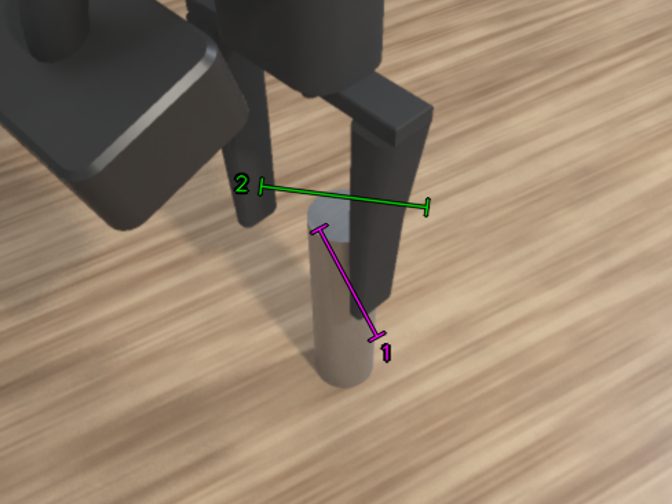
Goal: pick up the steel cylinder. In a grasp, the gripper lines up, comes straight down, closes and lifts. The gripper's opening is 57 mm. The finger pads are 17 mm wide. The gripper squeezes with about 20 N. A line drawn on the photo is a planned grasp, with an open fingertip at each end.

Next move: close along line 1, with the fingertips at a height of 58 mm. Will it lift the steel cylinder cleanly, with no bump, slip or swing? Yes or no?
Yes
